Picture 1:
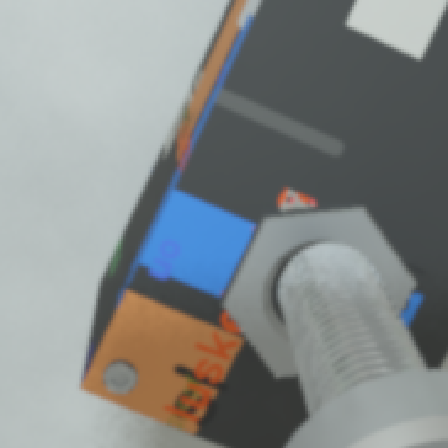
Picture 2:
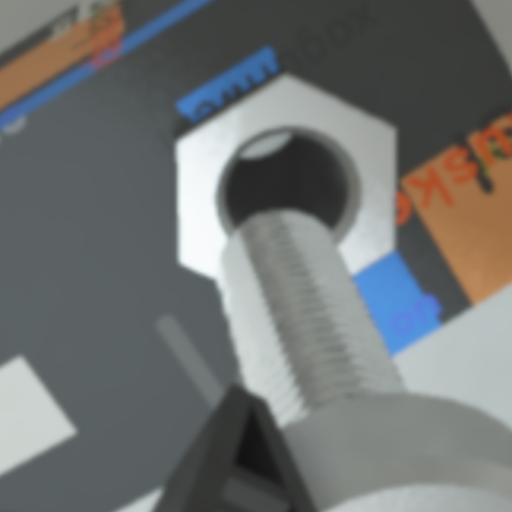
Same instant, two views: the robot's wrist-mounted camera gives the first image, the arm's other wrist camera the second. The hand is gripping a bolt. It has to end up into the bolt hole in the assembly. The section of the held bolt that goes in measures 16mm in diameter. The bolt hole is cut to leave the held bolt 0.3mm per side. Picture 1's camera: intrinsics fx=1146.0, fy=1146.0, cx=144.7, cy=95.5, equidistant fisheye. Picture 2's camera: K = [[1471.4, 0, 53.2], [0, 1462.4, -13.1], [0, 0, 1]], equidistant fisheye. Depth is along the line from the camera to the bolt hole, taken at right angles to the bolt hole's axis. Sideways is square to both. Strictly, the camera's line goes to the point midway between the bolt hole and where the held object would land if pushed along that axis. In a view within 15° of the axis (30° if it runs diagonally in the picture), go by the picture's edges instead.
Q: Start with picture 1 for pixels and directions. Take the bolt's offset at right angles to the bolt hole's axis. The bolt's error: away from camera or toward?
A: Toward the camera.

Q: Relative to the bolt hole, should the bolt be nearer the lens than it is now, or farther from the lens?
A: Farther
